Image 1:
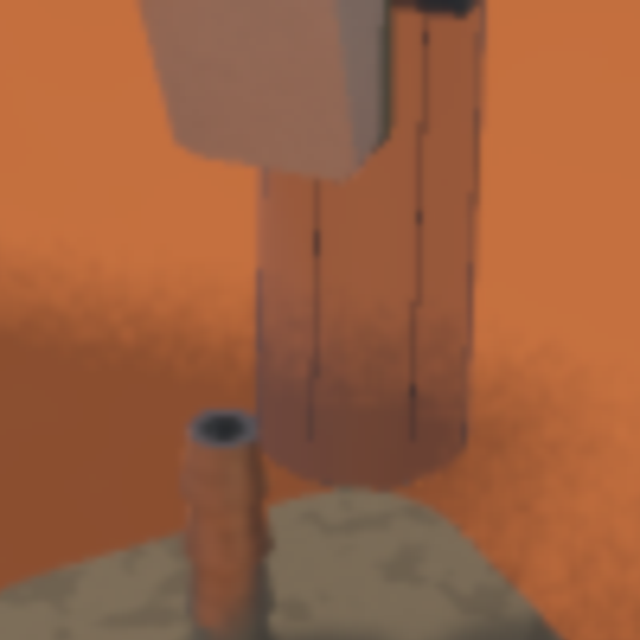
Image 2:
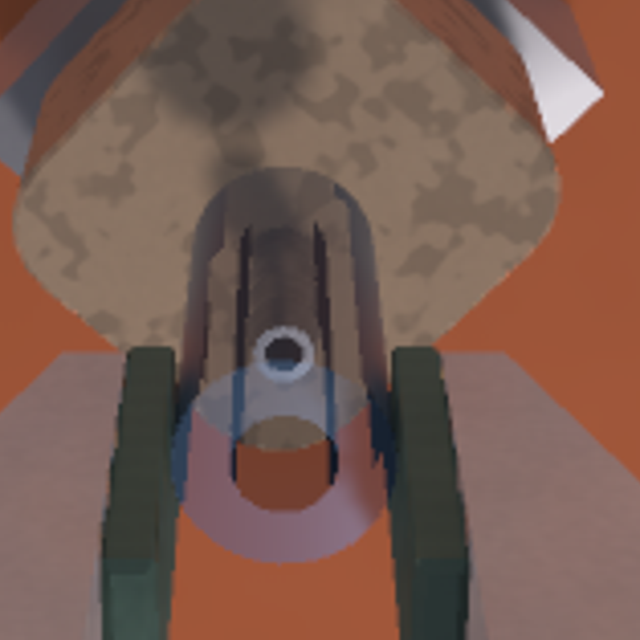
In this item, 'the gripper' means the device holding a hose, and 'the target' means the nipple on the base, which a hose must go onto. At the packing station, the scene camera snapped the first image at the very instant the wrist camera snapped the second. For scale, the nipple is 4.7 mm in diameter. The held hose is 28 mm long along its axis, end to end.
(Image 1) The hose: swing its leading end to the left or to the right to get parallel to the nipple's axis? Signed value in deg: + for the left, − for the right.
-3
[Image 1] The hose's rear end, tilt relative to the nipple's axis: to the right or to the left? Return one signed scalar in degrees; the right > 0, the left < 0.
3
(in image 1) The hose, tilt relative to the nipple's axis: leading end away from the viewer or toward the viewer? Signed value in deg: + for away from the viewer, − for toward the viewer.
1
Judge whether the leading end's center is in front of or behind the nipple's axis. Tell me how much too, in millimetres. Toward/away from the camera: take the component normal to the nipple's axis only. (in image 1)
In front, 2.6 mm
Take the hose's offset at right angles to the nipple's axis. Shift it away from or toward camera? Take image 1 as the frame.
Away
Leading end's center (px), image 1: (361, 433)
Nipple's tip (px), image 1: (224, 428)
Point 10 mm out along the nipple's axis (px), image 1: (217, 252)
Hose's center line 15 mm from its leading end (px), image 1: (369, 167)
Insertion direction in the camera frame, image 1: [0.02, 0.71, 0.70]
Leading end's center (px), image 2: (282, 251)
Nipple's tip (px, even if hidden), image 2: (283, 354)
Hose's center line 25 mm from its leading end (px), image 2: (283, 438)
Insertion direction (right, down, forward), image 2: [0.00, -0.47, 0.89]
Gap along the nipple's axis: 1.1 mm
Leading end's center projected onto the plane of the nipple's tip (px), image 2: (282, 243)
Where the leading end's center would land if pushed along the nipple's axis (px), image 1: (361, 452)
